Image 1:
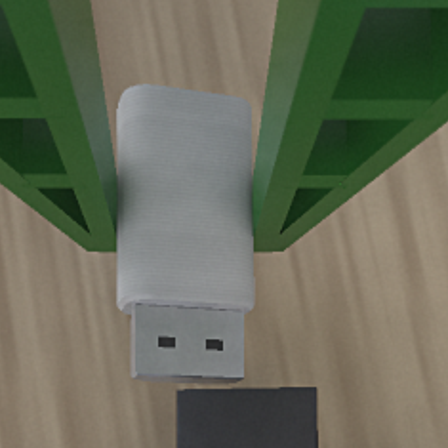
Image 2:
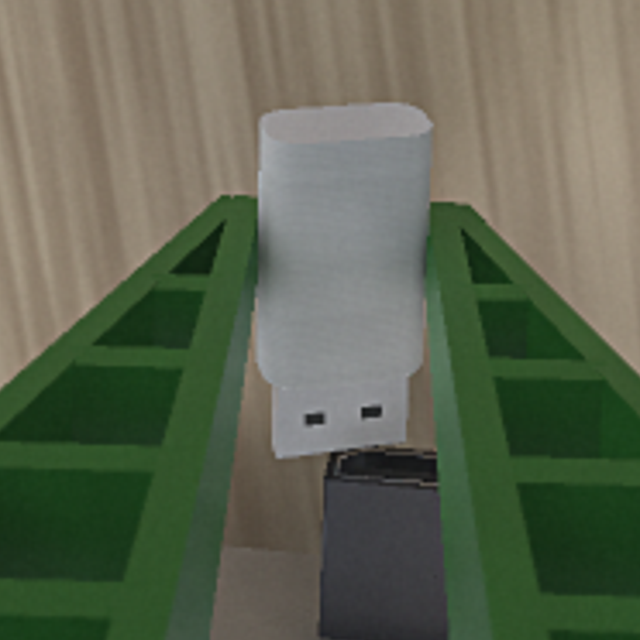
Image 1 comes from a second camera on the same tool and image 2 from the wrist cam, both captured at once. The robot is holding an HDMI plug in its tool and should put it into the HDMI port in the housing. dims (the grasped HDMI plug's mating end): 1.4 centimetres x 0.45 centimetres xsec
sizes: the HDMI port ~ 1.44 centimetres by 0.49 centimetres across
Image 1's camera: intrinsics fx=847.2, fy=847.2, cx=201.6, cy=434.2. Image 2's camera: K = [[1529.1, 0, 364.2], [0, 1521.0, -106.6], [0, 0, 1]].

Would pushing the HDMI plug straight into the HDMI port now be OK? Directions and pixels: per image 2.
No. Twist the HDMI plug 22 degrees clockwise, as seen from its rear end. Move the HDMI plug 7.6 mm to the right and 1.4 mm toward the viewer. Then slide it straight in.
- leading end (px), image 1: (186, 380)
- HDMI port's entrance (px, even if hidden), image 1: (247, 393)
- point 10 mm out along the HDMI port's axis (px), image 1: (246, 315)
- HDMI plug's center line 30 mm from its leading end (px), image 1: (184, 152)
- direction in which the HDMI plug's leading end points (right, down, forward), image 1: [0.01, 0.99, -0.10]
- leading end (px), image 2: (336, 440)
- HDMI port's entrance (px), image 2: (407, 467)
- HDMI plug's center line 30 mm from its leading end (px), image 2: (344, 178)
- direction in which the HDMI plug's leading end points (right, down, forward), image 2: [-0.03, 0.98, 0.22]
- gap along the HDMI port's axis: 2.0 mm
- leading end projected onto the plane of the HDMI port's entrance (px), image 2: (336, 457)
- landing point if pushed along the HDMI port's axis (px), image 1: (186, 396)
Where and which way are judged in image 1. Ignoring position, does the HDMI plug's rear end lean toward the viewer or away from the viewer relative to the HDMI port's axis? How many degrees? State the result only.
toward, 2 degrees
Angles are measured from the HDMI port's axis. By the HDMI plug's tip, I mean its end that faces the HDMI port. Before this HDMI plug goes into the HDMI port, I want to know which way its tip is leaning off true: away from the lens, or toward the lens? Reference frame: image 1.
Away from the lens
